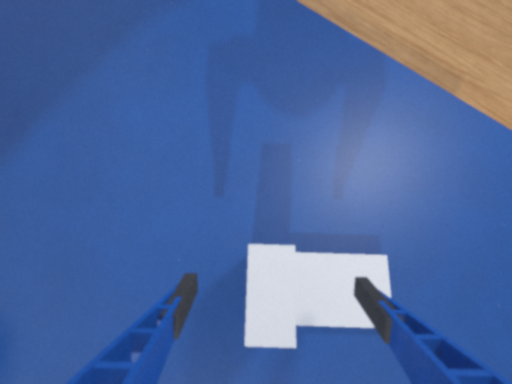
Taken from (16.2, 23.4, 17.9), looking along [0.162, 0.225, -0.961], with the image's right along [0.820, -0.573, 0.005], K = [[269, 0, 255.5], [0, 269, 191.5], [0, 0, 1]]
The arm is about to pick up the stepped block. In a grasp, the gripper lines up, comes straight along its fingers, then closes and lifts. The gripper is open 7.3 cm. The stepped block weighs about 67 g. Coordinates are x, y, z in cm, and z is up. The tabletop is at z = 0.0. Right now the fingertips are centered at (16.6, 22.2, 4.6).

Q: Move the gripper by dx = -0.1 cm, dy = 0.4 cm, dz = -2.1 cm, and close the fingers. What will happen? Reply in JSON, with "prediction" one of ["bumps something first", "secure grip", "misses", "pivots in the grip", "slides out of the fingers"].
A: {"prediction": "secure grip"}

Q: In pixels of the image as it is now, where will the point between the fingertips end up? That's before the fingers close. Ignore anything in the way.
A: (266, 278)

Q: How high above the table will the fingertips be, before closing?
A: 2.5 cm

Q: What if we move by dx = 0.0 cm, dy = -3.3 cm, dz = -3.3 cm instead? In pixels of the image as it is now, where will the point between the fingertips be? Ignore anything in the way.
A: (305, 332)

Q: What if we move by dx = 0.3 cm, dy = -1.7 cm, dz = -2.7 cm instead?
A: (293, 305)

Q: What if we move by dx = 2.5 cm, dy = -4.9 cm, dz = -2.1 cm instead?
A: (367, 334)
